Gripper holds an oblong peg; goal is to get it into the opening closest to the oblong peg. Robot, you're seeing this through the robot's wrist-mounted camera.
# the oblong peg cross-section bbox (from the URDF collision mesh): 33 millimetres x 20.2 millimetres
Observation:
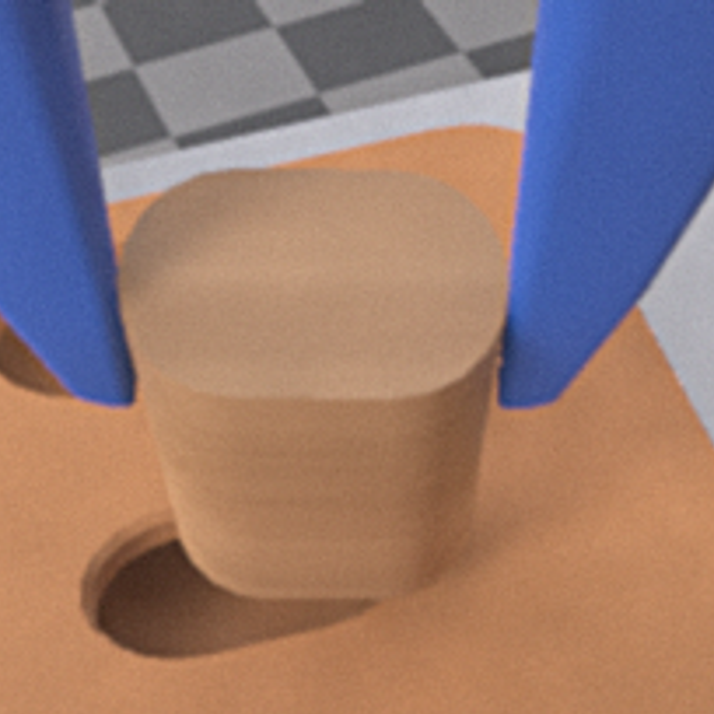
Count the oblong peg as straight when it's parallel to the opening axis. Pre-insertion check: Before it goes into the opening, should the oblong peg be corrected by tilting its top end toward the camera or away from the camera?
Its top end should be tilted 29° away from the camera.
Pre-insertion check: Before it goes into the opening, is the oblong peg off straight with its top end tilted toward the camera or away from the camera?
Its top end is tilted 29° toward the camera.
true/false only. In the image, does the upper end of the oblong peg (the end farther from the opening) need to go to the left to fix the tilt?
true
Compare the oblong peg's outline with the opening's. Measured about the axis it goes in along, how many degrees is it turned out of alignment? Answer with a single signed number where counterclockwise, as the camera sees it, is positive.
-14 degrees
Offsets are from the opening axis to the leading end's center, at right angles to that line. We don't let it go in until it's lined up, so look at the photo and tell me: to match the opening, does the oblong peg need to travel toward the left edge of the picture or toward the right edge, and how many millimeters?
Toward the left edge, 9.8 mm
